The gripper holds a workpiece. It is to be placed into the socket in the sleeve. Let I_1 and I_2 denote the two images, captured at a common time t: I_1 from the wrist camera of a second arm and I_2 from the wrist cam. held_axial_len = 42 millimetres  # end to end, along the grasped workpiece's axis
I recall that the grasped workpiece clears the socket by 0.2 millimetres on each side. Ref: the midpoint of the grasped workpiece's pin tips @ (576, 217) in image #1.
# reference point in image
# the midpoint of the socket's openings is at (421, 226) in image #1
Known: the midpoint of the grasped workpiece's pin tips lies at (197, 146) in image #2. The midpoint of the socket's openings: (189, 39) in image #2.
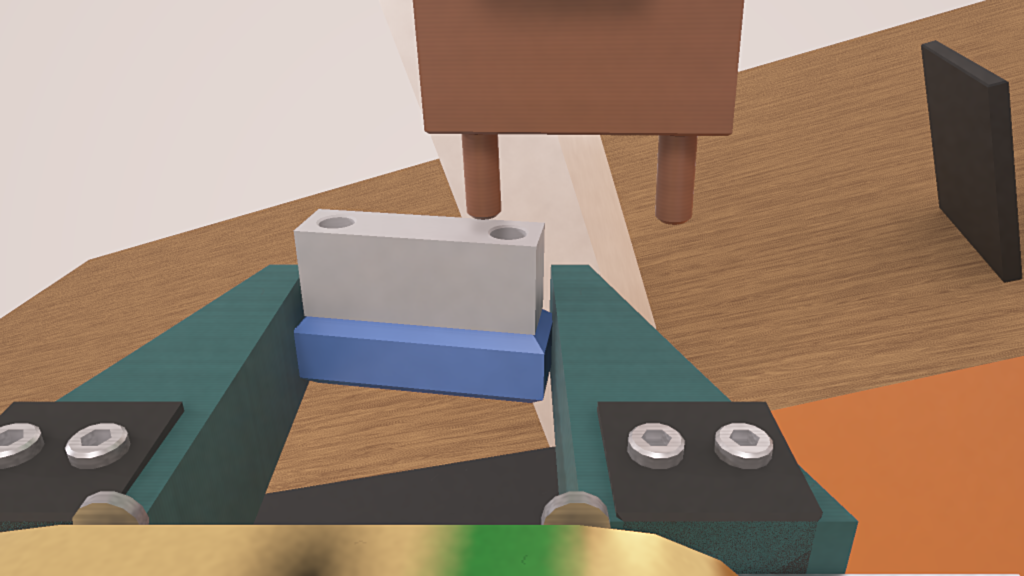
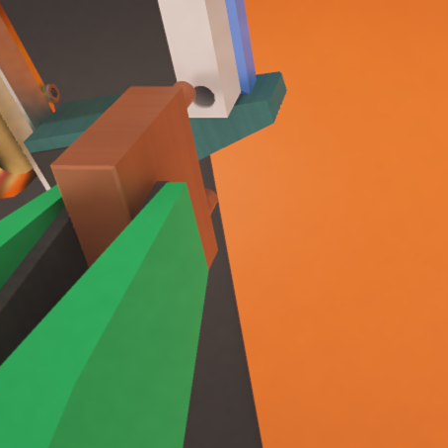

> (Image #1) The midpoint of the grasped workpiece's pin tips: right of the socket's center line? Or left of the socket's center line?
Right
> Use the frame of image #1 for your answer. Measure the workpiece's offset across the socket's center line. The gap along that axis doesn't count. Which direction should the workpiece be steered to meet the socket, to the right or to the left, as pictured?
It should be steered to the left.
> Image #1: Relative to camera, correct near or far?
Far
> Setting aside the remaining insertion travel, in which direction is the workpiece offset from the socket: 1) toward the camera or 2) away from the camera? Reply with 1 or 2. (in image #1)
1
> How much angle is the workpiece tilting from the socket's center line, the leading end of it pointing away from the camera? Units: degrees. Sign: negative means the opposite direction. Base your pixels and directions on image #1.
1
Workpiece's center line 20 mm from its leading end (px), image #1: (576, 54)
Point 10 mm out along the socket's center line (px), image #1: (417, 154)
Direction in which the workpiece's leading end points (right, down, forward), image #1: [0.04, 0.89, 0.45]
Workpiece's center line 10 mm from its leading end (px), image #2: (181, 169)
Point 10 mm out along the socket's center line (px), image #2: (174, 59)
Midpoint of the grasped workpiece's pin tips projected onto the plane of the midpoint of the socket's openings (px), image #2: (201, 138)
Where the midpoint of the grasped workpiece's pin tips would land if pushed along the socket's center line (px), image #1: (575, 242)
